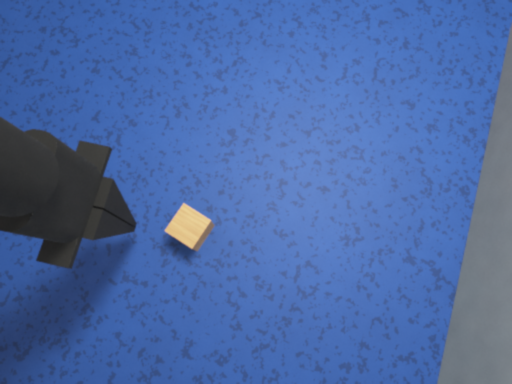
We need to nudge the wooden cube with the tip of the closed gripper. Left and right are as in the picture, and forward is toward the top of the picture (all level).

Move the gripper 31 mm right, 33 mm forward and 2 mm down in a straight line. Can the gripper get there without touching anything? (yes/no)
yes
